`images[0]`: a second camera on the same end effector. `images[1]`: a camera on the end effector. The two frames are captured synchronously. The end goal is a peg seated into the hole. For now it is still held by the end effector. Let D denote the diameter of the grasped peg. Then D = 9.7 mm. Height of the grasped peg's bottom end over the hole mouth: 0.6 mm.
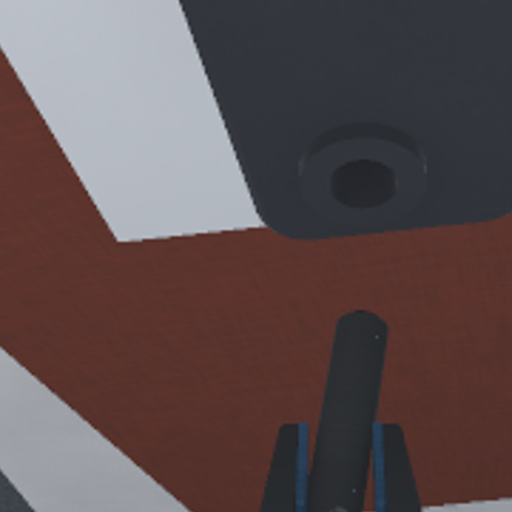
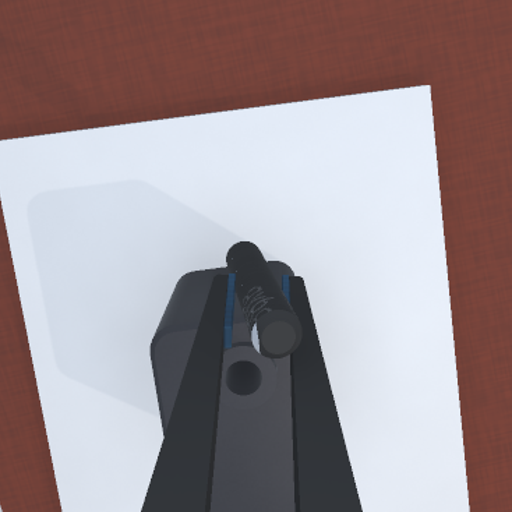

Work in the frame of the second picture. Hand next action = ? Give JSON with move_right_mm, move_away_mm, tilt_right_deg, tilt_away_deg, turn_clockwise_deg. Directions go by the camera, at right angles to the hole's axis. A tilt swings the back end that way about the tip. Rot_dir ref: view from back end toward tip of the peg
{"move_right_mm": 2.9, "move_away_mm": 34.9, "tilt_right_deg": -9, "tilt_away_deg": 1, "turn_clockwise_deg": 0}
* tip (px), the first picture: [363, 320]
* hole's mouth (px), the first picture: [363, 184]
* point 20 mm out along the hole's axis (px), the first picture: [365, 294]
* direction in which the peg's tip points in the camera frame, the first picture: [0.14, -0.87, 0.48]
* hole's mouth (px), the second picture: [243, 378]
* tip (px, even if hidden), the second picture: [243, 257]
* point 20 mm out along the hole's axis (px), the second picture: [241, 414]
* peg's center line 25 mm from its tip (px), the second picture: [255, 285]
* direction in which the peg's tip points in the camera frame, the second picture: [-0.18, -0.15, 0.97]
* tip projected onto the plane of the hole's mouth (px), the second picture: [243, 256]
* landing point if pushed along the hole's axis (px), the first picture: [363, 317]
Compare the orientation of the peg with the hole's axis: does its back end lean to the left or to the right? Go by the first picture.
left
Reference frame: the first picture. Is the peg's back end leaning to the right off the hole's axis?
no
